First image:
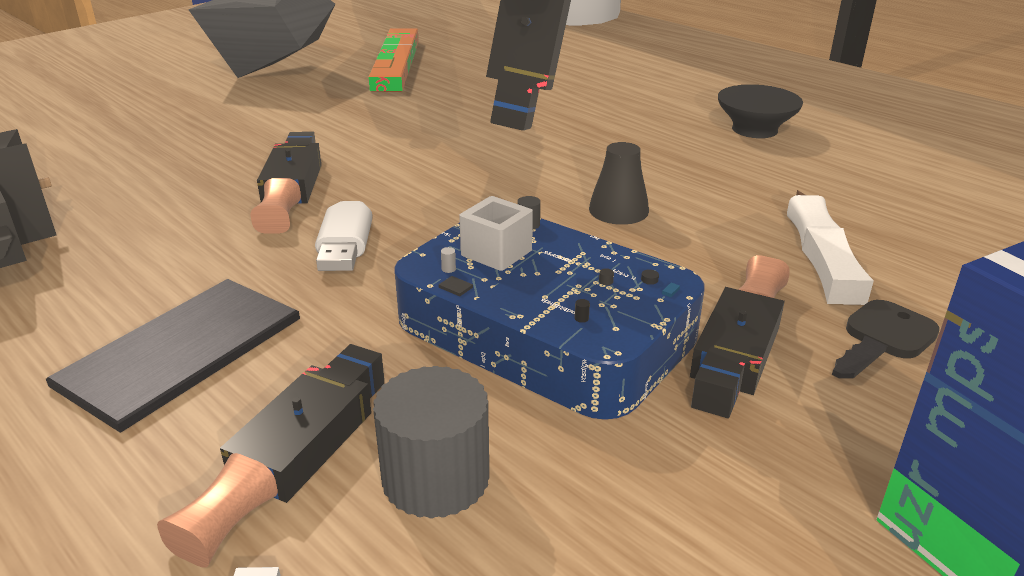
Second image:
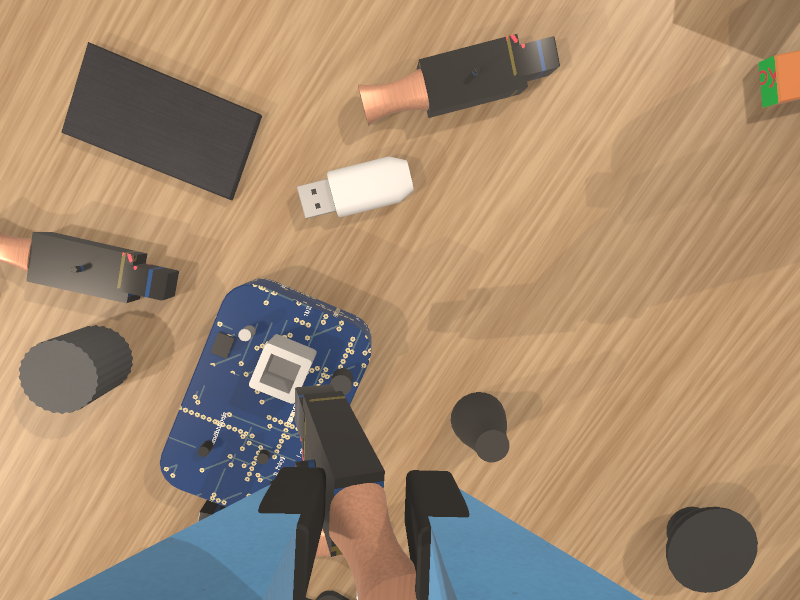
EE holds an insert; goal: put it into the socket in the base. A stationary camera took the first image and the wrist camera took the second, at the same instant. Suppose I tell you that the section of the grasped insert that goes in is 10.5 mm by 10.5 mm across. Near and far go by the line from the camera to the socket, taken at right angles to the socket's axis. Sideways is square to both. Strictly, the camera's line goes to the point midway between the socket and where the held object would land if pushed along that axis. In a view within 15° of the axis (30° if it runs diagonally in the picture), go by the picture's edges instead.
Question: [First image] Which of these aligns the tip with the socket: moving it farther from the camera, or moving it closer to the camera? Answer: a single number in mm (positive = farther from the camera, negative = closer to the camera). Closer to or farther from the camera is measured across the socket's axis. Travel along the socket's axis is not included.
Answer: -13
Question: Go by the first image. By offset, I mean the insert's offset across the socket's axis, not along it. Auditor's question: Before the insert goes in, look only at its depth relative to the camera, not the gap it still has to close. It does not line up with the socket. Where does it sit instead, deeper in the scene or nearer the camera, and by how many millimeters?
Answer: Deeper in the scene, 13 mm
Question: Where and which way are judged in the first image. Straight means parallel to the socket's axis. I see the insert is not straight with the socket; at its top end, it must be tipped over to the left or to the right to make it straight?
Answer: It must be tipped to the left.
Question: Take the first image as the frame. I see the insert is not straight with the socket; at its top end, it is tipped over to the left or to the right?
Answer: It is tipped to the right.
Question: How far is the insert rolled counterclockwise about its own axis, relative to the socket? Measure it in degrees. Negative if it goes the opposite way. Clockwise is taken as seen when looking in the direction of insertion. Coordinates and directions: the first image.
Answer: 21
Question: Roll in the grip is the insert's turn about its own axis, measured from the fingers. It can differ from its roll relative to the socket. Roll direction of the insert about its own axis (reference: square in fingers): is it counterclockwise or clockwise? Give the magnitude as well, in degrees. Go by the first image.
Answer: Clockwise, 1°
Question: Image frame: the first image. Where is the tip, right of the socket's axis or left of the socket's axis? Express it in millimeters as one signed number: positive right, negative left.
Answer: 5
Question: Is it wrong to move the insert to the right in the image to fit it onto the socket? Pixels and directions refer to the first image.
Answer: Yes
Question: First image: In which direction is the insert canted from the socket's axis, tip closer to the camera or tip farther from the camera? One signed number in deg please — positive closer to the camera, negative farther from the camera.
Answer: 16
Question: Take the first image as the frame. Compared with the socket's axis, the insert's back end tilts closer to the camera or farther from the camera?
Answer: Farther
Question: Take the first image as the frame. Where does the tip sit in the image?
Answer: (510, 126)
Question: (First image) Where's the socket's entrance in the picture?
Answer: (496, 212)
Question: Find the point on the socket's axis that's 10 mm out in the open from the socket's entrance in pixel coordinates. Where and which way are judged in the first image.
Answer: (495, 182)
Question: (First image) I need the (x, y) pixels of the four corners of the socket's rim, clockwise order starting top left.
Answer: (471, 214), (493, 201), (520, 210), (499, 224)
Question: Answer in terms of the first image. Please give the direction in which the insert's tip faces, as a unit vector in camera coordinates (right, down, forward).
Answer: [-0.20, 0.94, 0.28]
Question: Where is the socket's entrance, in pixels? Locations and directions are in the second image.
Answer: (280, 373)
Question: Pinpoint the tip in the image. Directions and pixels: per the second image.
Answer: (312, 401)
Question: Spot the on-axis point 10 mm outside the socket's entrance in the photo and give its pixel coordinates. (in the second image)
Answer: (273, 383)
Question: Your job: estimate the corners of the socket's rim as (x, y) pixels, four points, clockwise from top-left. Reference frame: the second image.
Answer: (271, 353), (301, 365), (289, 394), (259, 382)
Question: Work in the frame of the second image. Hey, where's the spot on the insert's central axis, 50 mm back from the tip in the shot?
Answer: (359, 519)
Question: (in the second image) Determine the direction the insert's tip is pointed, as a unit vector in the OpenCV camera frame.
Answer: [-0.35, -0.28, 0.90]
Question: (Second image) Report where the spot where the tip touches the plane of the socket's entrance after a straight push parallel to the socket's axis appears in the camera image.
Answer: (321, 377)
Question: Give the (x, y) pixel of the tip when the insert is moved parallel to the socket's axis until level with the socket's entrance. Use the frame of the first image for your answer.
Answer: (510, 193)
